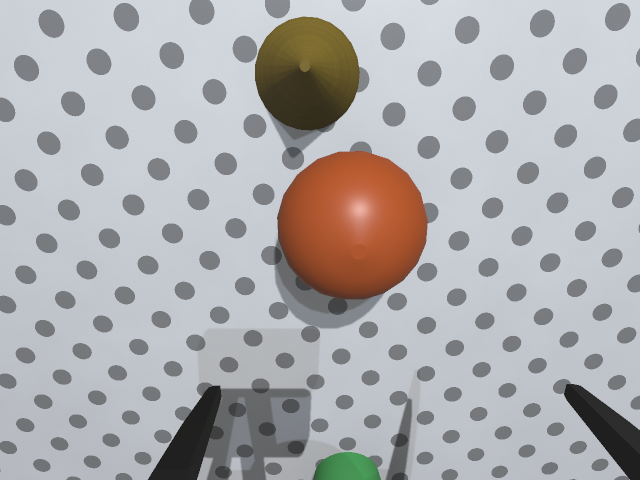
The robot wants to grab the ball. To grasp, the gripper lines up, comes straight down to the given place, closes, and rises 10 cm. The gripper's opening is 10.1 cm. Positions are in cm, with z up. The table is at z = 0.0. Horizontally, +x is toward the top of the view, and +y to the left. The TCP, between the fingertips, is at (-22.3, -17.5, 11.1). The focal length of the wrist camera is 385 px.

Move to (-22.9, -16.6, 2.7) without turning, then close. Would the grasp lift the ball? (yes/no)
no

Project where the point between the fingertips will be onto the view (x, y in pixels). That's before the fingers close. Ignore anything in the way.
(343, 285)

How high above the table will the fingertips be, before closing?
2.7 cm

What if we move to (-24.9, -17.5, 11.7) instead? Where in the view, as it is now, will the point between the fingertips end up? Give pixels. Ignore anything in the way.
(392, 474)

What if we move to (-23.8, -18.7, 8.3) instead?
(406, 371)

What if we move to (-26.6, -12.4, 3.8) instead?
(259, 360)
